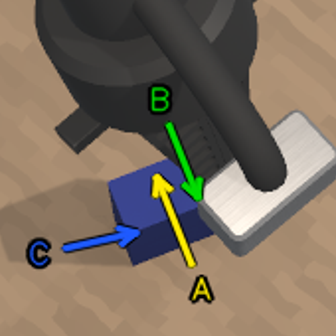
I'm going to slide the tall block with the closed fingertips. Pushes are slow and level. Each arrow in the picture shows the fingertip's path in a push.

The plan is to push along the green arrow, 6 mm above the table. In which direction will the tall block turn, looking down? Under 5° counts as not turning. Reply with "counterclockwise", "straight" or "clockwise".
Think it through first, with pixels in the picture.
The push goes from (168, 124) to (198, 197).
In the picture, it goes mostly down.
The center of mass is at (164, 209). Projected to the push's height, it's at (165, 225).
The push's line passes right of the center of mass.
Pushing down, right of the center of mass, turns it clockwise.
Answer: clockwise
